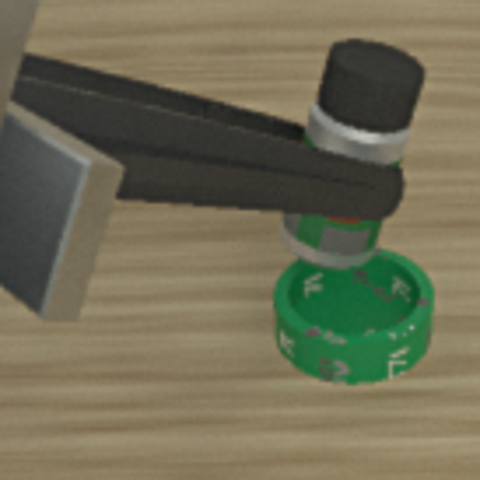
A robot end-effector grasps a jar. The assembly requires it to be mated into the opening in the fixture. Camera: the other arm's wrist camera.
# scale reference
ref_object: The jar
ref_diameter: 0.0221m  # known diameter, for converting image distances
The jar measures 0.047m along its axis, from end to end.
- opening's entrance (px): (354, 292)
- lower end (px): (324, 246)
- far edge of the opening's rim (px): (353, 252)
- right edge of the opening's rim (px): (420, 291)
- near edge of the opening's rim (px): (354, 334)
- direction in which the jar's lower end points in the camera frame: [-0.29, 0.74, 0.61]
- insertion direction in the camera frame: [-0.07, 0.71, 0.70]
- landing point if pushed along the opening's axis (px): (324, 256)
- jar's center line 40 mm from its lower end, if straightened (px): (324, 93)

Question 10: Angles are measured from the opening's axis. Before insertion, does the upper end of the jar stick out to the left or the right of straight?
right

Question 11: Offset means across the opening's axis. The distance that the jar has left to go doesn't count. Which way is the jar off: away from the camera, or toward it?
away

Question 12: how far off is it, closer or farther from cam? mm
farther, 13.1 mm

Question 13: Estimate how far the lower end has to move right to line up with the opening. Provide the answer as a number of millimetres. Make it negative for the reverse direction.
6.5

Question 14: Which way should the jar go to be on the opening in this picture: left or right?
right

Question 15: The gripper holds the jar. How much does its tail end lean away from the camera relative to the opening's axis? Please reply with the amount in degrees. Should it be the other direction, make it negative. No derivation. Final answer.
4
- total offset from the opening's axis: 14.6 mm
